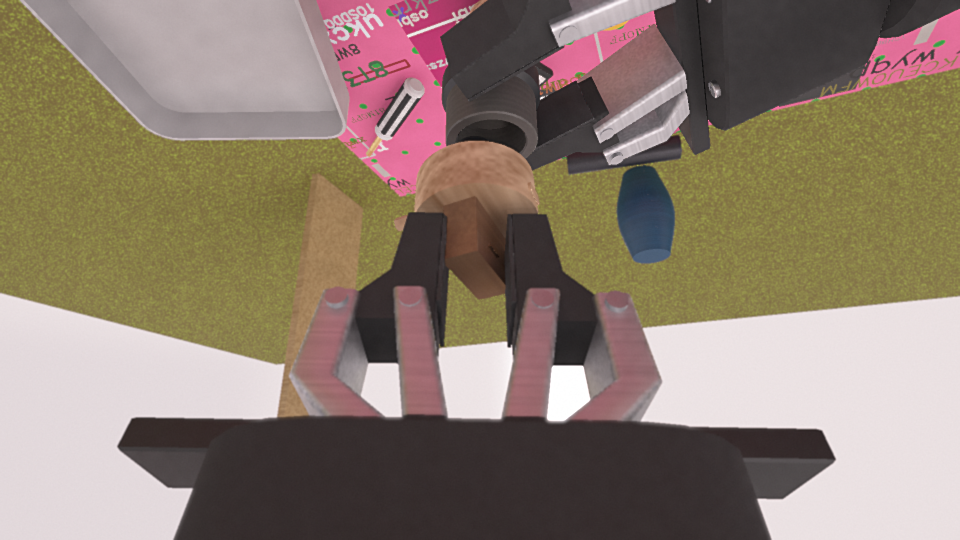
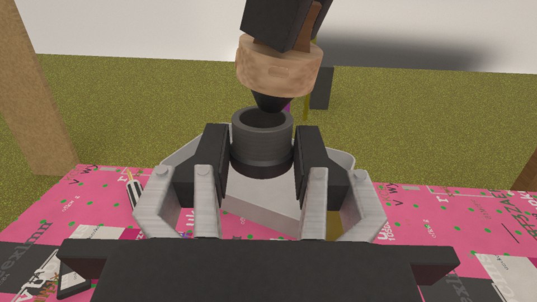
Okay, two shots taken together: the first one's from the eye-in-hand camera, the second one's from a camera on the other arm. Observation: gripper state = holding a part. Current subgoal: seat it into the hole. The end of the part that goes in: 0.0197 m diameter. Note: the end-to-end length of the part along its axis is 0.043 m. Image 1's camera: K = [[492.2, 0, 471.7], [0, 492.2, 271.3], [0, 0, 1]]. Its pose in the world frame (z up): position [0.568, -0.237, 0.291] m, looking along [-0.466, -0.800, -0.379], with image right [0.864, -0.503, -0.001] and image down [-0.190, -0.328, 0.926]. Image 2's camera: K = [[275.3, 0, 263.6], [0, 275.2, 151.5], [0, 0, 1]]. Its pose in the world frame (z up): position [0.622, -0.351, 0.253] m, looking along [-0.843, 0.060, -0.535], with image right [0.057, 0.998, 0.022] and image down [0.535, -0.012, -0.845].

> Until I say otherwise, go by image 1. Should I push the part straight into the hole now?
No. Swing the part's rear end 9.1° away from the camera, pivoting on its tip. Shift the part 5.2 mm right and 1.0 mm away from the camera. Then guide it straight in.

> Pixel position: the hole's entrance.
(491, 143)

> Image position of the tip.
(473, 149)

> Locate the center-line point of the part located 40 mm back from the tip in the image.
(477, 265)

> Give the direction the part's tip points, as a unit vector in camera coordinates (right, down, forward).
[-0.02, -0.85, 0.52]

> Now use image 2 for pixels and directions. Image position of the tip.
(269, 107)

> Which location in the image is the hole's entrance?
(262, 117)

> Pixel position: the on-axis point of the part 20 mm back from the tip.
(278, 63)

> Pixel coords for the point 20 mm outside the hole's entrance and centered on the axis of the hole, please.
(263, 71)

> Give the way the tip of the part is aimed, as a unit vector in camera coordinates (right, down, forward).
[-0.15, 0.78, 0.60]

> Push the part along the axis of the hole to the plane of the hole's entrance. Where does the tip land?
(269, 113)

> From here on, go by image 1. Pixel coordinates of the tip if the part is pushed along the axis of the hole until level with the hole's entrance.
(473, 141)
